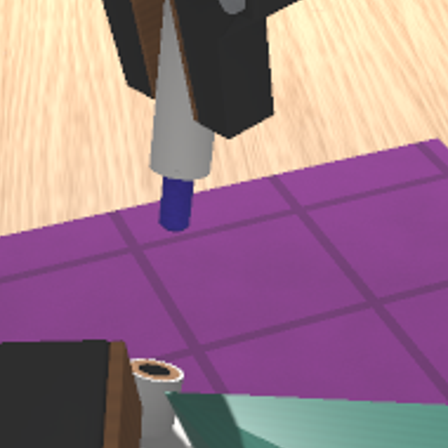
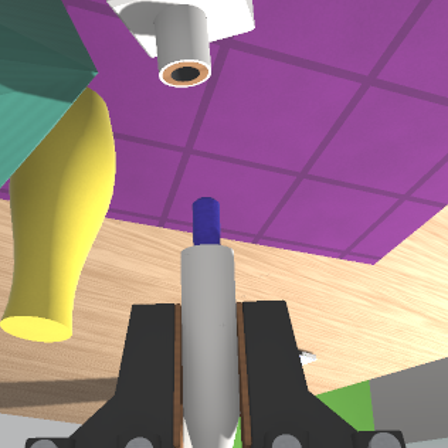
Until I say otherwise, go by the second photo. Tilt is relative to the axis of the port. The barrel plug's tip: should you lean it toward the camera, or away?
toward

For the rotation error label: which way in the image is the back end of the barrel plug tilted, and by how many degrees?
Left, 4°

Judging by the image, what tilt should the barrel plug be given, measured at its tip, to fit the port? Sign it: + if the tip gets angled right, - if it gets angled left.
-4°

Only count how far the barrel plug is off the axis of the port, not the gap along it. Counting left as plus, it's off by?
-1.8 mm

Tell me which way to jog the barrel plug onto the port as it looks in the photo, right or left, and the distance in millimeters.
Left, 1.8 millimeters

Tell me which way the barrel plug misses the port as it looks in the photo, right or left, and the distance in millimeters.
Right, 1.8 millimeters
